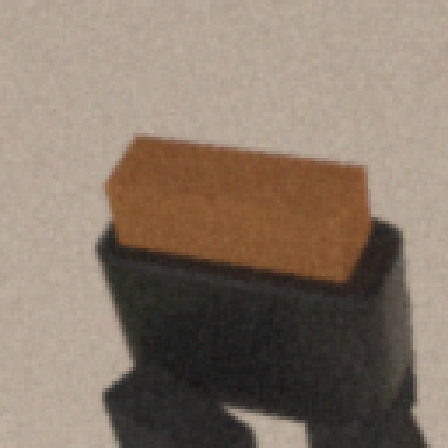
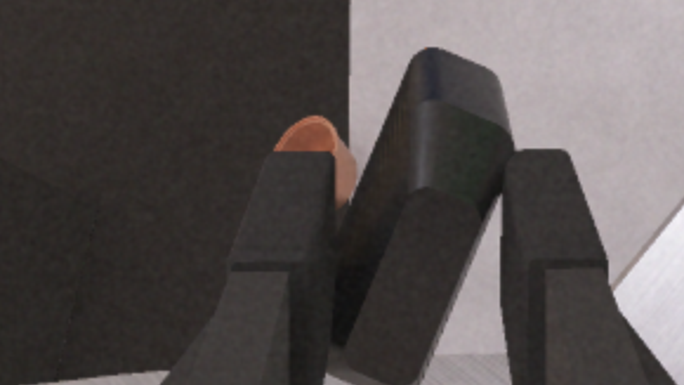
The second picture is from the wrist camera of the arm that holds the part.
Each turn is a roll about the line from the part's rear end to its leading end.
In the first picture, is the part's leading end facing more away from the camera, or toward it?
toward
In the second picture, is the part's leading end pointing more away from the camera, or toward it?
away
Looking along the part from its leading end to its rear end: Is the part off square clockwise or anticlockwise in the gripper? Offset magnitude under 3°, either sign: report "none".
anticlockwise
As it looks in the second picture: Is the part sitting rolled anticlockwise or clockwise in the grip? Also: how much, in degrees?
23° clockwise
